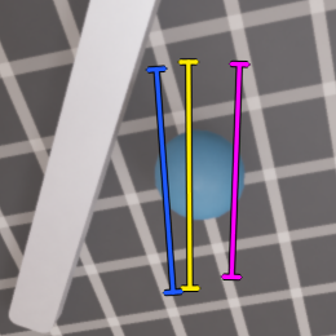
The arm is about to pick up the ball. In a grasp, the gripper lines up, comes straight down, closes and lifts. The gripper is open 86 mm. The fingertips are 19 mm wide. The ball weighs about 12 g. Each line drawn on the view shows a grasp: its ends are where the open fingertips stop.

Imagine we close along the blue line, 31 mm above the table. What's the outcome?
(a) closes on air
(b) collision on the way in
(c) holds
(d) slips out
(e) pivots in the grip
d
